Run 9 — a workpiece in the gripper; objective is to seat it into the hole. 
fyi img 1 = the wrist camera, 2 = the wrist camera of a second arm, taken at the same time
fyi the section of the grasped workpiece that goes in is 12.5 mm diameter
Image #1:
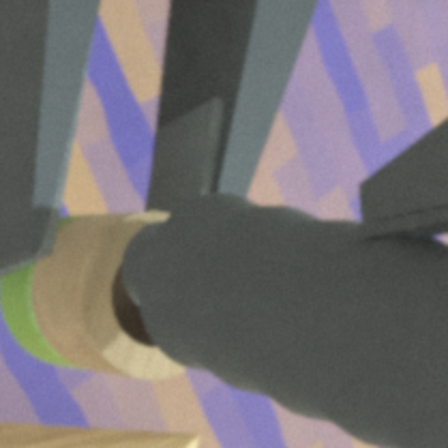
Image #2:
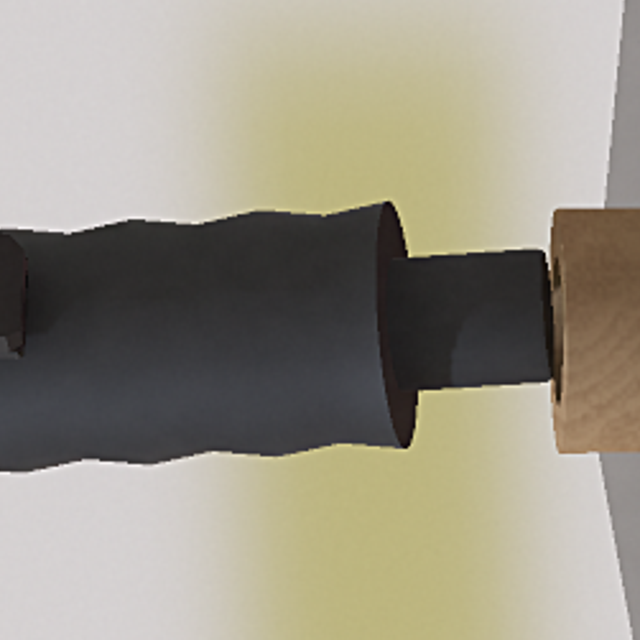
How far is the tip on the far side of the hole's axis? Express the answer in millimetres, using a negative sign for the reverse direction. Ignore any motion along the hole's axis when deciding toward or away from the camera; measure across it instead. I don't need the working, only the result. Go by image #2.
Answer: -4.0

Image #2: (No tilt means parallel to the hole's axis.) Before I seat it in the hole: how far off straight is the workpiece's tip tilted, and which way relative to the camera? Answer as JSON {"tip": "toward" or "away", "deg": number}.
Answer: {"tip": "toward", "deg": 9}

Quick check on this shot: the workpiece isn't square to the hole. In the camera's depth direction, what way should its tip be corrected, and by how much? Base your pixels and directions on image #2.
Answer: Away from the camera, 9°

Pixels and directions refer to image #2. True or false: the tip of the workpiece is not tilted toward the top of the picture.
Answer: False

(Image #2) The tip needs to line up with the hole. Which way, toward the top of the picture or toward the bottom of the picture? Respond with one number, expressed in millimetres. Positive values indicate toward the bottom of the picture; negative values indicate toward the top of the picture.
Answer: +1.6

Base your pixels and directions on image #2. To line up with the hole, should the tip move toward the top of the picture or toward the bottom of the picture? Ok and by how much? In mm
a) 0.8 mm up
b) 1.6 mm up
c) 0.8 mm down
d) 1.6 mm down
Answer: d
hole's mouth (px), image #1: x=155, y=296
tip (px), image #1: x=158, y=265
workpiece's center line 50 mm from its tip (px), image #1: x=402, y=343
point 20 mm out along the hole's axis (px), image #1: x=239, y=300
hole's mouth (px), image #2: x=557, y=331
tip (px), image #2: x=548, y=315
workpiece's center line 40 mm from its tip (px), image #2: x=125, y=343
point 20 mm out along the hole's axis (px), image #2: x=344, y=334
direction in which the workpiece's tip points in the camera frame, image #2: [1.00, -0.06, -0.06]
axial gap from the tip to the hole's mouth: 1.1 mm
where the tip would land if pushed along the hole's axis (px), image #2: x=560, y=315
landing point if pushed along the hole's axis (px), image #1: x=154, y=265

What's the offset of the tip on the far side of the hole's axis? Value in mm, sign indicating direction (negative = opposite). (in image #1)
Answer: -0.3
